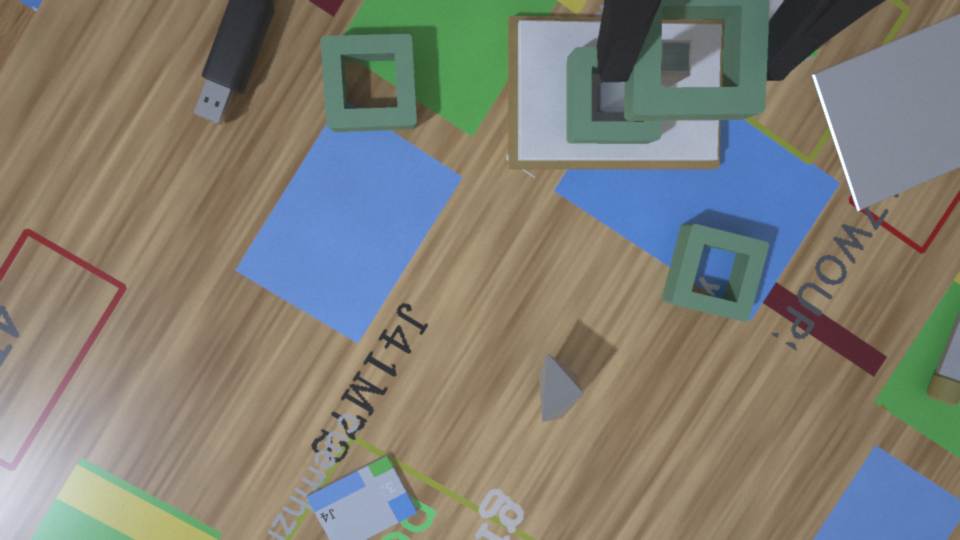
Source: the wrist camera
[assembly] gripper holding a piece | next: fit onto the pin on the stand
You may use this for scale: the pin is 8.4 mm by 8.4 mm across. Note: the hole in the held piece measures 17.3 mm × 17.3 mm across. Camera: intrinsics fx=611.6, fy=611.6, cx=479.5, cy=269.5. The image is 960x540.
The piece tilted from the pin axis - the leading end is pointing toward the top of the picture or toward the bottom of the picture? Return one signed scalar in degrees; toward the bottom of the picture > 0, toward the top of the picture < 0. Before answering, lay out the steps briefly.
Leading end at (686, 57)
10 mm back along its center line: (701, 46)
If it were straight, that would be at (705, 45)
The difference has a component of 0.7 px toward the bottom of the picture
At about 4.68 px/mm, that's 0.7 / 4.68 = 0.1 mm
Its tail end leans asin(0.1 / 10) = 1° that way, so its leading end points toward the top of the picture
Answer: -1
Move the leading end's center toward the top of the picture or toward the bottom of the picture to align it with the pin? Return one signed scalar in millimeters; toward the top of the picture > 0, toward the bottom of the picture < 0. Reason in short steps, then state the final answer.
Leading end at (686, 57), pin at (676, 57)
Gap along the axis ≈ 6.6 mm
Pushed straight on, it lands at (675, 64)
Its miss has a component of 7.5 px toward the bottom of the picture
Scale that way ≈ 4.16 px/mm
Offset = 7.5 / 4.16 = 1.8 mm
Answer: 1.8
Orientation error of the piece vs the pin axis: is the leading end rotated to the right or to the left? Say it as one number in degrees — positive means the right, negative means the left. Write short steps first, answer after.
Leading end at (686, 57)
10 mm back along its center line: (701, 46)
If it were straight, that would be at (705, 45)
The difference has a component of 4.4 px to the left
At about 4.39 px/mm, that's 4.4 / 4.39 = 1.0 mm
Its tail end leans asin(1.0 / 10) = 6° that way, so its leading end points to the right
Answer: 6
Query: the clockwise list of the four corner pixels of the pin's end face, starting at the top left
(663, 42), (689, 43), (688, 71), (662, 70)
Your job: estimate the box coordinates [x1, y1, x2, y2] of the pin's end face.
[662, 42, 689, 71]
